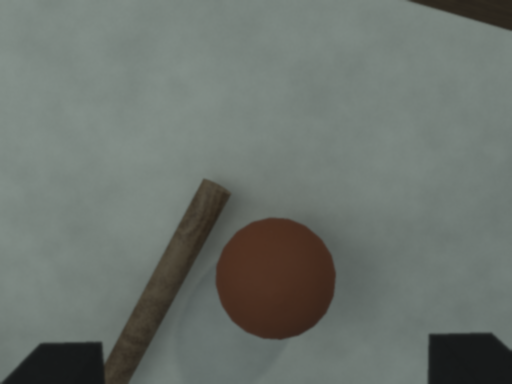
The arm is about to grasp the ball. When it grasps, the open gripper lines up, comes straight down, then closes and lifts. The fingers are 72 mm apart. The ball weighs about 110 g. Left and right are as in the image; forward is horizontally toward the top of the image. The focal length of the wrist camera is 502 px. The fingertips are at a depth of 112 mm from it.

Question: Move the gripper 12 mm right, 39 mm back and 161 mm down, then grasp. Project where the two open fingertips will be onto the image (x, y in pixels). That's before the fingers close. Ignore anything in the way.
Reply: (218, 292) and (349, 289)

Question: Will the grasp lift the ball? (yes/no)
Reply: no
